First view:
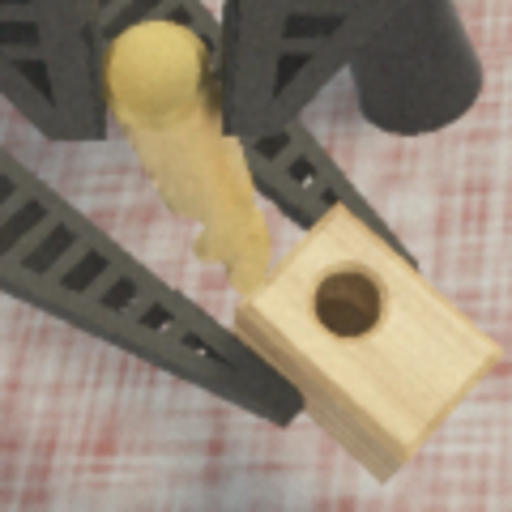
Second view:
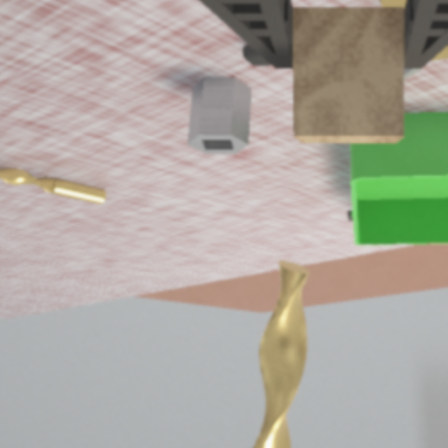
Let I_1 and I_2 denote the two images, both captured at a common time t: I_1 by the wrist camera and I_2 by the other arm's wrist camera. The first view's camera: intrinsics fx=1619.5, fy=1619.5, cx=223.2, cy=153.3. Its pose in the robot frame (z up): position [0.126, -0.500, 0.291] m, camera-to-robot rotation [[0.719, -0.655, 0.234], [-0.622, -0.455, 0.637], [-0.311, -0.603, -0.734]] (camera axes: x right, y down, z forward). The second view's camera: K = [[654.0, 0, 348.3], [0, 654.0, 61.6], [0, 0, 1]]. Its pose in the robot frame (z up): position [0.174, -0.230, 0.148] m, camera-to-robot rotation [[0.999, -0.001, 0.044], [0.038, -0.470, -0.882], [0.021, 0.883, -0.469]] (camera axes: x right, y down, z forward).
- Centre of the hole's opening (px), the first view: (348, 302)
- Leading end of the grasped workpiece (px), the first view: (240, 260)
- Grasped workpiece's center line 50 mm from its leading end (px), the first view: (195, 162)
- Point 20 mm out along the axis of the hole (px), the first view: (363, 269)
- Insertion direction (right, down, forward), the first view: [-0.03, 0.31, 0.95]
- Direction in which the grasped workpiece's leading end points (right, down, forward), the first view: [0.10, 0.27, 0.96]
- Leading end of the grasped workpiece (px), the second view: (293, 266)
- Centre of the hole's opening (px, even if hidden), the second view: (350, 137)
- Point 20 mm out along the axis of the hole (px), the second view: (350, 225)
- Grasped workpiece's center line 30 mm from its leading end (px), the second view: (275, 415)
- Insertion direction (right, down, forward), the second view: [0.00, -1.00, -0.01]
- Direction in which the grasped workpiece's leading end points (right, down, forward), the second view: [0.12, -0.99, 0.05]
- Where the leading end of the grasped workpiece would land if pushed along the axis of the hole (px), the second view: (293, 144)
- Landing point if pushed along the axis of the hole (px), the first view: (234, 302)

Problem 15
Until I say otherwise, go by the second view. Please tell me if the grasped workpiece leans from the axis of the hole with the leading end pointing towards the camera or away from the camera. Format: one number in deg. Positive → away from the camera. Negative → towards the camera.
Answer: 3

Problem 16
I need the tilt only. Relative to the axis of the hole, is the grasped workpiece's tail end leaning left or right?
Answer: Left

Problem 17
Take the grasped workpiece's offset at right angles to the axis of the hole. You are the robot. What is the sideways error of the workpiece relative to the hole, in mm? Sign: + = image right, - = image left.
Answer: -12 mm

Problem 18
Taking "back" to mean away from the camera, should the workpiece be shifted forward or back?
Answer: back

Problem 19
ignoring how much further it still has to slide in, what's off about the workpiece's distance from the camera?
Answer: it's too close
